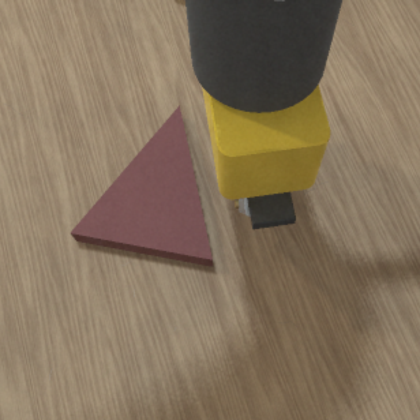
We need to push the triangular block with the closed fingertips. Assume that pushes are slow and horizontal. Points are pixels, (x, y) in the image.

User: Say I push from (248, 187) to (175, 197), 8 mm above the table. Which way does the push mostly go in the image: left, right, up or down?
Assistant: left

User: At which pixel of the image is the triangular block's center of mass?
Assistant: (156, 200)

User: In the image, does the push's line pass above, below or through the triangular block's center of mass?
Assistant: Through it

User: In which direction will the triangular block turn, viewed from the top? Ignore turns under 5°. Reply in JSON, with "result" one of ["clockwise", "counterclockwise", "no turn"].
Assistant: {"result": "no turn"}
